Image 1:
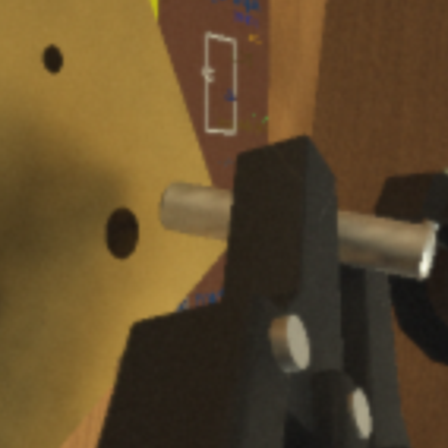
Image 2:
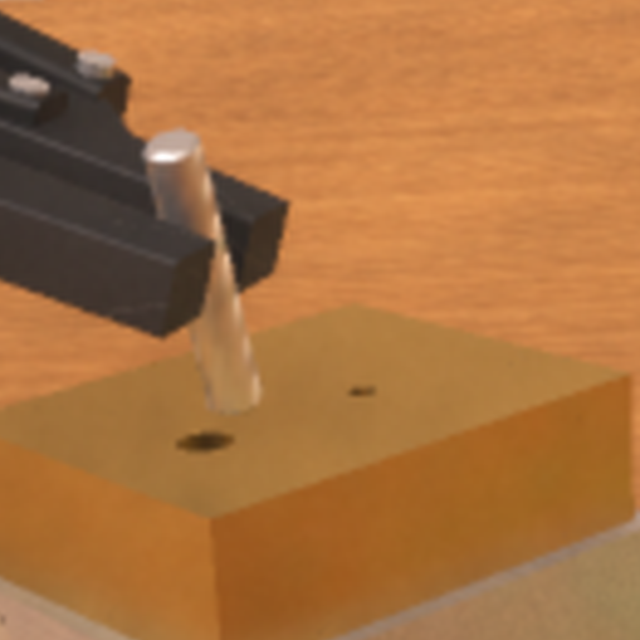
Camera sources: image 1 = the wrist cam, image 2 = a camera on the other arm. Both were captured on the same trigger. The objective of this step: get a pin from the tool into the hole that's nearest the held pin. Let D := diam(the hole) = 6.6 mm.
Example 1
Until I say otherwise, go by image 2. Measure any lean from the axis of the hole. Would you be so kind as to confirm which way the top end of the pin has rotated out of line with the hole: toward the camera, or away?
Toward
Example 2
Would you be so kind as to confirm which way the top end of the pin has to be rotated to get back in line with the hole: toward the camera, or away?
Away
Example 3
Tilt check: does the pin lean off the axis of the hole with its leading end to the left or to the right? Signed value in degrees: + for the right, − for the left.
+8
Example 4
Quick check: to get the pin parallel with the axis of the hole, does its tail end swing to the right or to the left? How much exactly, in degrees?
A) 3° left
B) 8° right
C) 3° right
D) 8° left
B
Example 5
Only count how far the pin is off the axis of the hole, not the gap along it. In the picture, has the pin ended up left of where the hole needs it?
No
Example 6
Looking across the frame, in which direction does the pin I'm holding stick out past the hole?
To the right.
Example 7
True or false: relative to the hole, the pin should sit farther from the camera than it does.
True
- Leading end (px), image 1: [167, 204]
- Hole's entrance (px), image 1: [122, 233]
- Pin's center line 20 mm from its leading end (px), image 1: [322, 233]
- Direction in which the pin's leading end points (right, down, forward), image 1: [-0.96, -0.18, 0.21]
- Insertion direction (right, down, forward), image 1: [-0.89, -0.02, 0.46]
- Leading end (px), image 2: [235, 401]
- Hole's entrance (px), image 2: [205, 442]
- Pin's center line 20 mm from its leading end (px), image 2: [197, 250]
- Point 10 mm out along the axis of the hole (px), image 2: [198, 357]
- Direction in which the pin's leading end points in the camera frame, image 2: [0.21, 0.78, 0.59]
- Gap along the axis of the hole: 5.1 mm
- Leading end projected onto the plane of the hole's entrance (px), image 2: [239, 445]
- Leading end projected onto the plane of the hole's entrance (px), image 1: [134, 204]
